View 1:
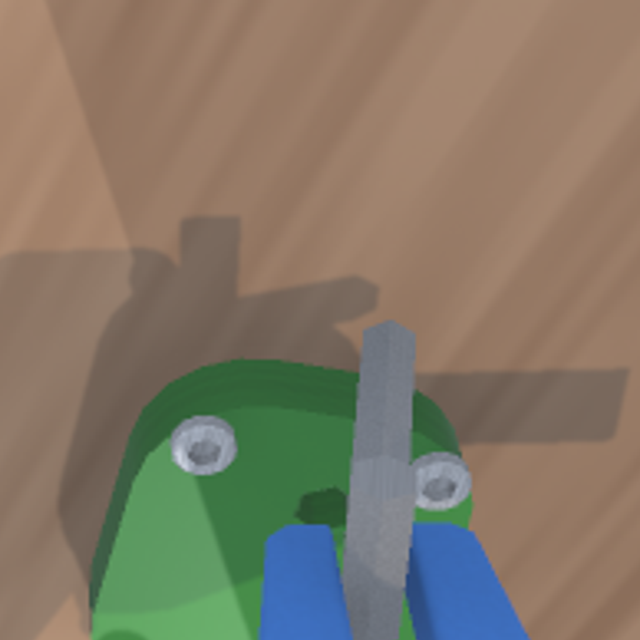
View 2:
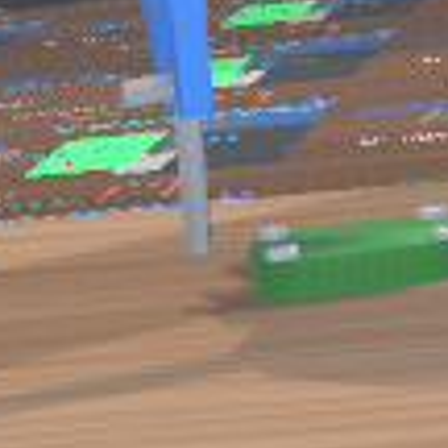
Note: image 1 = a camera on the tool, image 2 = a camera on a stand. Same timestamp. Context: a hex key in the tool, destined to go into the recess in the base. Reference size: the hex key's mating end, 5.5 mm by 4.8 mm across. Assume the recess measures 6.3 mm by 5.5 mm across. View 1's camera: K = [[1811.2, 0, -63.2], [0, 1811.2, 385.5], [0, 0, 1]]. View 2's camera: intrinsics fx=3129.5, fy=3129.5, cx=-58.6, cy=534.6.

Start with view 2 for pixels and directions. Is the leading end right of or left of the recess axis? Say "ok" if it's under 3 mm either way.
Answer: left
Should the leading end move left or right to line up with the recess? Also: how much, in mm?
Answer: right, 22 mm
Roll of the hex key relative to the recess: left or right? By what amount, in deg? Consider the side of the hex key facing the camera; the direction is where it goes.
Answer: right, 13 degrees
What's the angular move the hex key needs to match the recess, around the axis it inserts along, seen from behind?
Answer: 13 degrees clockwise
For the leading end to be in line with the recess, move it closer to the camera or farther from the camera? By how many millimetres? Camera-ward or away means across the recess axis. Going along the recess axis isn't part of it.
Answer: farther, 2 mm
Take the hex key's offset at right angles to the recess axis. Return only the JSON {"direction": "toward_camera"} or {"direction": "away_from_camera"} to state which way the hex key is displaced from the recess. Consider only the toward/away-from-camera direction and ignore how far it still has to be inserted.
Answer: {"direction": "toward_camera"}
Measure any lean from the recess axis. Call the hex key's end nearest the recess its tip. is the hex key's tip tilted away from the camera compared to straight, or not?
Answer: yes
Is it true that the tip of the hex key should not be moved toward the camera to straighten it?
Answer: No
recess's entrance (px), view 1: (326, 512)
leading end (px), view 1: (388, 341)
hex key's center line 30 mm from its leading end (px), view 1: (374, 553)
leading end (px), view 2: (199, 252)
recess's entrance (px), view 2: (310, 240)
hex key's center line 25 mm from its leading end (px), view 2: (189, 134)
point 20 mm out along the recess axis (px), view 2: (300, 141)
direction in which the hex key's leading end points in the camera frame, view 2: [0.12, 0.90, 0.43]
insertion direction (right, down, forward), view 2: [0.13, 0.96, 0.25]
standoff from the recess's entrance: 1 mm
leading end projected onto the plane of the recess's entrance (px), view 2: (200, 255)
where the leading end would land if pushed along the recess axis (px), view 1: (387, 338)
